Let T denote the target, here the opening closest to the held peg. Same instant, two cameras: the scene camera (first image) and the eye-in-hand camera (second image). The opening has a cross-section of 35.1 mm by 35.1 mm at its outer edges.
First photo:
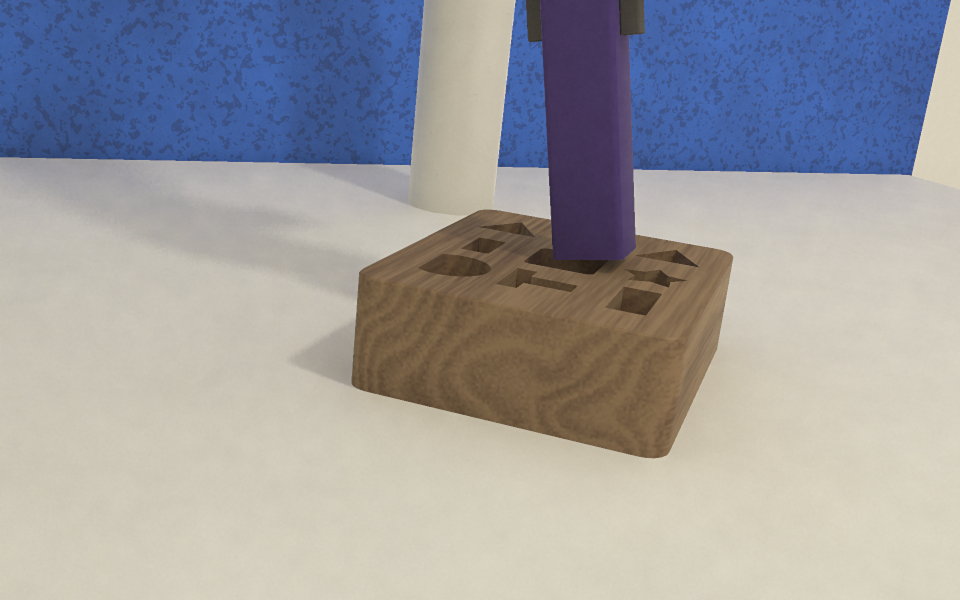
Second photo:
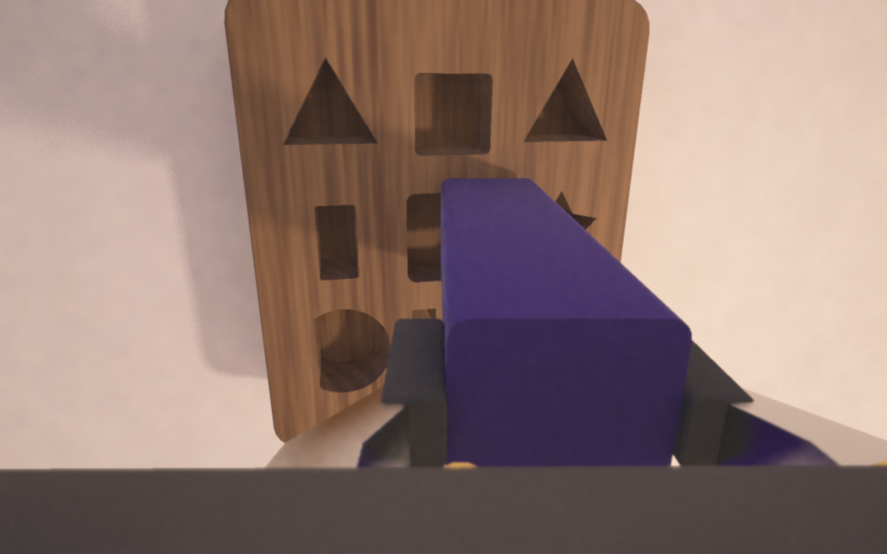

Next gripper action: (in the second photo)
Swing the held peg's rear end 11° right, pivoting on its tip. Move the held peg 12.4 mm left and 5.9 mm down in the image. Then guide it straight in.
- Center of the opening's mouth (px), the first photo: [566, 260]
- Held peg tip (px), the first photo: [595, 253]
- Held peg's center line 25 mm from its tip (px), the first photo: [592, 202]
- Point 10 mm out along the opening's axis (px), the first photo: [569, 241]
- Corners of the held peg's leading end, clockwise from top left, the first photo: [551, 260], [569, 247], [637, 246], [622, 260]
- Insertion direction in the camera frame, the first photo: [-0.10, 0.95, 0.29]
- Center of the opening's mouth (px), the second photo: [452, 237]
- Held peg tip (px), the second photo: [487, 224]
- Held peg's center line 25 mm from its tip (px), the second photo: [493, 241]
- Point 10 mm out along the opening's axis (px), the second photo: [457, 245]
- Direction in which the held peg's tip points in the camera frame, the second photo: [-0.01, -0.32, 0.95]
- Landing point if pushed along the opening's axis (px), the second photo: [483, 221]
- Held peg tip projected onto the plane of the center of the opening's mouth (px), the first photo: [593, 262]

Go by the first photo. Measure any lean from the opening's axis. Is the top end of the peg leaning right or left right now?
Left

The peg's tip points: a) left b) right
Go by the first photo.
b

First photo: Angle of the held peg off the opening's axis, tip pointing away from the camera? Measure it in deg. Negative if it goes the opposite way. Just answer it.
-4

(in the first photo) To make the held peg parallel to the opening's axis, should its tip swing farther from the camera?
Yes
